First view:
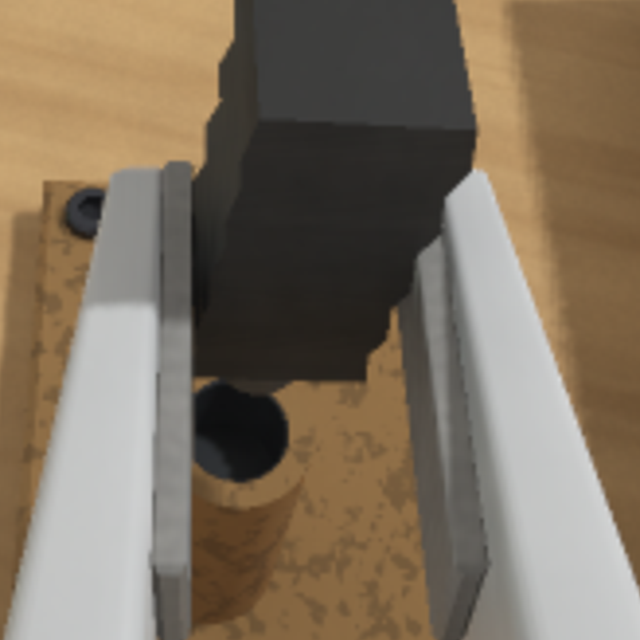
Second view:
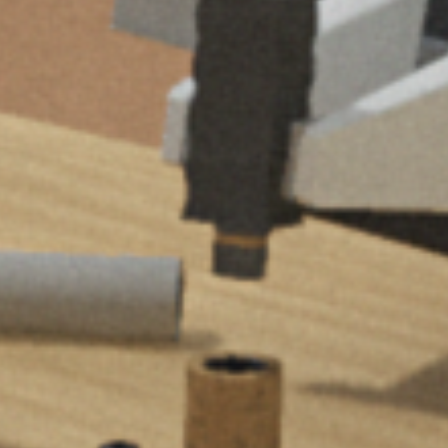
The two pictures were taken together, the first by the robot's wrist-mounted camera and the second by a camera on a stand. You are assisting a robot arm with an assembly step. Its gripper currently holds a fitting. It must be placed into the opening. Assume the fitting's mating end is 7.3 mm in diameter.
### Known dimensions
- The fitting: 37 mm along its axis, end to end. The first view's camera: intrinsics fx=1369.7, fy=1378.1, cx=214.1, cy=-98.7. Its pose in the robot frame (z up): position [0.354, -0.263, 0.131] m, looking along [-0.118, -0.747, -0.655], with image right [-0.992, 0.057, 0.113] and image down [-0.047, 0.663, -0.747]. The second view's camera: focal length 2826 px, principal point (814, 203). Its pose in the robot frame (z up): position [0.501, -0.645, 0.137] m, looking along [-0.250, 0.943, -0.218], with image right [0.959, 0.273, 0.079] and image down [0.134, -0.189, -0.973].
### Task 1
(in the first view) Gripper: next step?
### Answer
Tilt the fitting's top 2.4 deg left and 5.7 deg to the far side, pivoting on its tip. Then guide it straight in.
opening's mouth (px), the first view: (235, 428)
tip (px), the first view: (255, 348)
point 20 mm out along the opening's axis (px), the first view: (270, 286)
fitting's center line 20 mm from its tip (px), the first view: (303, 210)
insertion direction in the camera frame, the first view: [-0.11, 0.75, 0.65]
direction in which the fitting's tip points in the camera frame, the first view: [-0.13, 0.67, 0.73]
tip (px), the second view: (238, 276)
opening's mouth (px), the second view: (235, 364)
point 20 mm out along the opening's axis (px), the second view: (240, 217)
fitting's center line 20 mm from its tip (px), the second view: (249, 125)
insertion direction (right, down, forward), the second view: [-0.08, 0.97, 0.22]
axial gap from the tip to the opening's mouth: 12 mm
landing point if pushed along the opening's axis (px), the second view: (235, 364)
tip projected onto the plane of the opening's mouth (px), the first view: (235, 429)
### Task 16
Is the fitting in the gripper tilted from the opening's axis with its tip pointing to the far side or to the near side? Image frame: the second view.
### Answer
near side
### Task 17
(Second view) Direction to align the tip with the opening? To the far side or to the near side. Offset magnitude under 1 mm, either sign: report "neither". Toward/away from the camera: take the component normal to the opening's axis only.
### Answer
neither
